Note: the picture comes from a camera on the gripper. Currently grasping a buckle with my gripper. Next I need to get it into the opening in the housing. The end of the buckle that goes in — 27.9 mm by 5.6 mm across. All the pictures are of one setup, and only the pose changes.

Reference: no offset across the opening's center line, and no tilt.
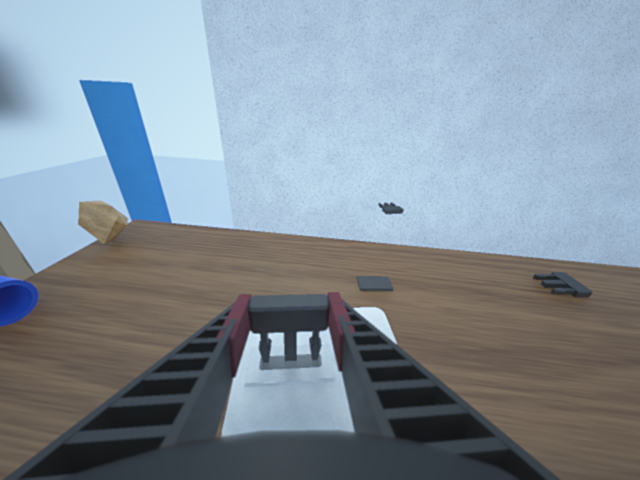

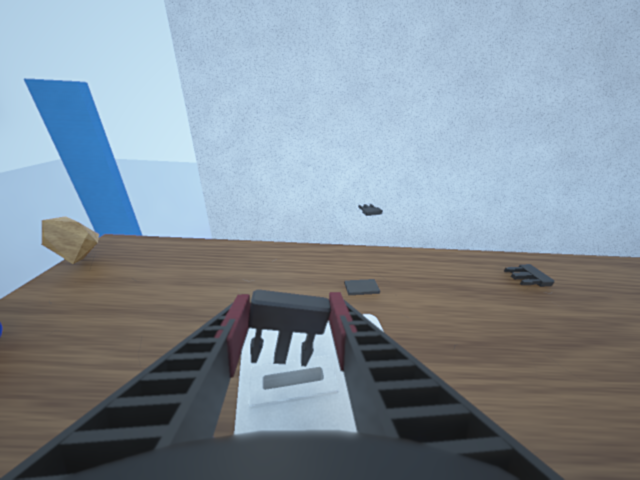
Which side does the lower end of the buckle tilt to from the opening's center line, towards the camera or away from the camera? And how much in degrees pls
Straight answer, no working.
Towards, 4 deg

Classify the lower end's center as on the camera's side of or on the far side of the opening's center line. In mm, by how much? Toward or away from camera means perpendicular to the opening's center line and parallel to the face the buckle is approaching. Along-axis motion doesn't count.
Far side, 1.4 mm

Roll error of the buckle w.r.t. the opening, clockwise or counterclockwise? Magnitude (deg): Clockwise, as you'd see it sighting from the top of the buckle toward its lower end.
Clockwise, 6 deg

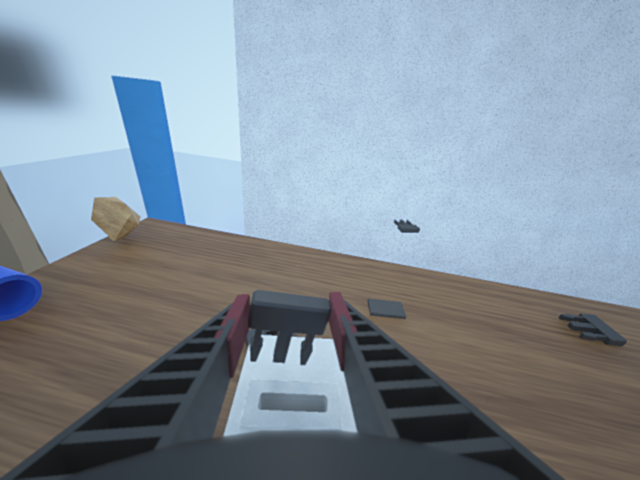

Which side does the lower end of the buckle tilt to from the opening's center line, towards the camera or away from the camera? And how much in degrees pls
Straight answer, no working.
Towards, 2 deg

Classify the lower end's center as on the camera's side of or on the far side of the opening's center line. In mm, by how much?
Far side, 14.4 mm

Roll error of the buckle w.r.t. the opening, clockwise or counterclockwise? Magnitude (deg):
Counterclockwise, 4 deg

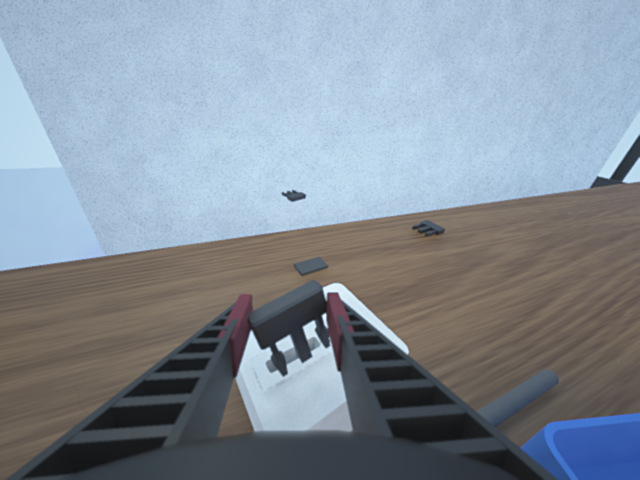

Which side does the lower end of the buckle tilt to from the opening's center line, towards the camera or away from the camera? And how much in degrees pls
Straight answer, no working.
Towards, 4 deg

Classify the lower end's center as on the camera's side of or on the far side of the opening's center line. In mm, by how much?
Camera's side, 8.4 mm

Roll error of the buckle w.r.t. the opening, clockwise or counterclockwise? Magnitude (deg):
Clockwise, 3 deg

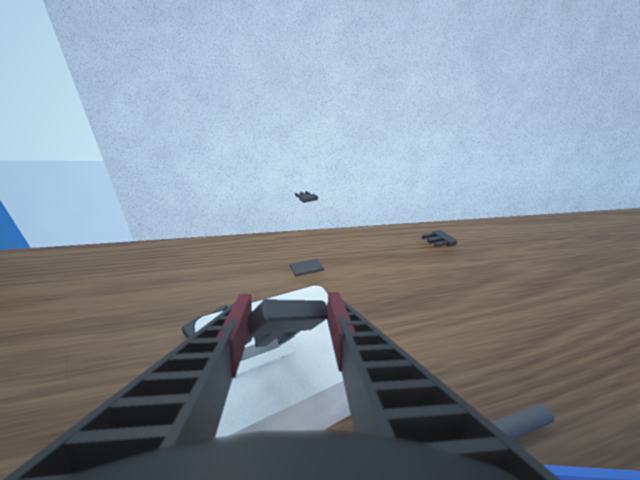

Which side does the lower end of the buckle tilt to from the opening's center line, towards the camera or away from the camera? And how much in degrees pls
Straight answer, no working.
Away, 21 deg

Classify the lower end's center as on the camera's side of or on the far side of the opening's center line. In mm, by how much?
Camera's side, 4.7 mm

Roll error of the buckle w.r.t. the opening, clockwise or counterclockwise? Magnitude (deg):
Clockwise, 1 deg

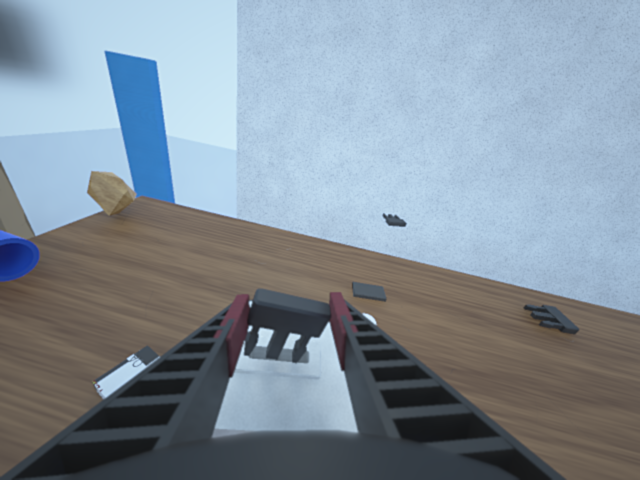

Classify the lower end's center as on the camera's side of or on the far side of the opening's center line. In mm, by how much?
Camera's side, 3.7 mm

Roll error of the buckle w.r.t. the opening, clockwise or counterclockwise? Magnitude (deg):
Counterclockwise, 4 deg
